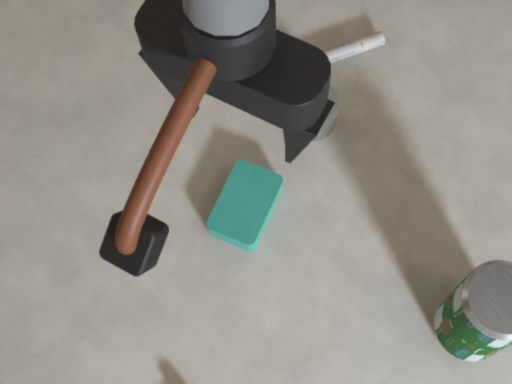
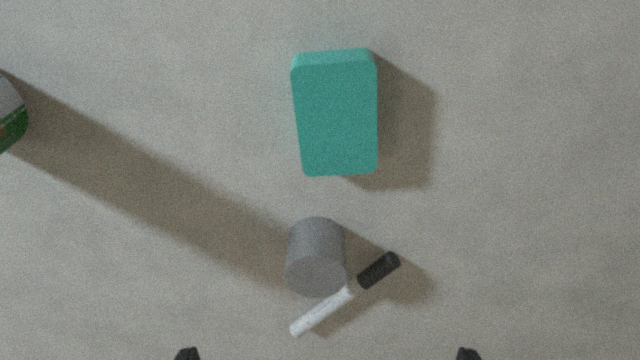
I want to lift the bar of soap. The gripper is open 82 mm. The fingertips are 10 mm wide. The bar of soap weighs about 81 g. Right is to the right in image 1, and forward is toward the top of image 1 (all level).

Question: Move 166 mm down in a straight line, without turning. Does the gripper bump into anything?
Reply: No.
